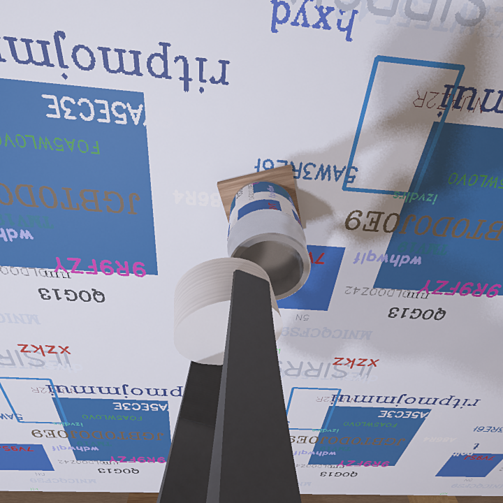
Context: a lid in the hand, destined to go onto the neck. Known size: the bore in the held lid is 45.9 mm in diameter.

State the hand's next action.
Swing the lid's rear end 9° left and 10° towards the camera, pivoting on its leading end. Move the lid 24 mm right and 6 mm towards the camera. Then slide it straight on.
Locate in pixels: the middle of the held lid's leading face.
x=223, y=292
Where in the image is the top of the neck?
x=269, y=270
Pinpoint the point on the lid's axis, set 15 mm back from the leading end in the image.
x=227, y=316
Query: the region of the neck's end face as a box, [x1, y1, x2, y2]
[230, 235, 309, 300]
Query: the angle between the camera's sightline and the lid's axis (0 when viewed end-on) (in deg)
49°
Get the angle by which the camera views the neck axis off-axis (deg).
35°
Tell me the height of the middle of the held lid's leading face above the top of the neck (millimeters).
11 mm
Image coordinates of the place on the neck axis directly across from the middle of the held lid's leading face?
x=271, y=282
